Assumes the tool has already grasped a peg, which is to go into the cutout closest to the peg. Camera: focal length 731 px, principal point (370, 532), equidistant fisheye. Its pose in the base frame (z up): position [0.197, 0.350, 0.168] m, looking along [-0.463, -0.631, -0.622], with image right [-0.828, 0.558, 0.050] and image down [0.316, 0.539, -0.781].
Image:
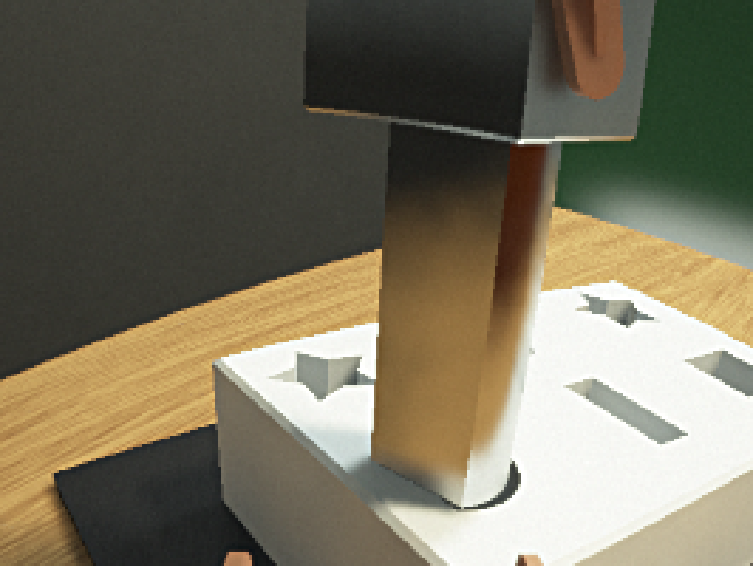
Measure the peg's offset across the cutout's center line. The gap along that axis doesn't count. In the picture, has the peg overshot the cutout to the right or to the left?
It has overshot to the left.

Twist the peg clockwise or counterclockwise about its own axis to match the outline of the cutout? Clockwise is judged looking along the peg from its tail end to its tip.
clockwise

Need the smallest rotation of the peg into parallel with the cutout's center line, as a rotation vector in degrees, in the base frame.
[0, 0, 0]

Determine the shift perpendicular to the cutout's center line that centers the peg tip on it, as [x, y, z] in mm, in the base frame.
[-4.7, 0.0, 0.0]

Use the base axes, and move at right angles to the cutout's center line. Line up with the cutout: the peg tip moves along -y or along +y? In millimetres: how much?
0.0 mm

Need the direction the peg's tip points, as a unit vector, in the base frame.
[0.00, 0.00, -1.00]
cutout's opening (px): (451, 469)
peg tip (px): (438, 470)
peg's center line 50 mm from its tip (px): (460, 283)
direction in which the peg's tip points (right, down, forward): [-0.05, 0.78, 0.62]
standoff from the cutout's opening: 1.1 mm
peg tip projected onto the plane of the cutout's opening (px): (437, 474)
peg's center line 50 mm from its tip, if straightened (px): (460, 283)
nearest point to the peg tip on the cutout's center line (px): (452, 465)
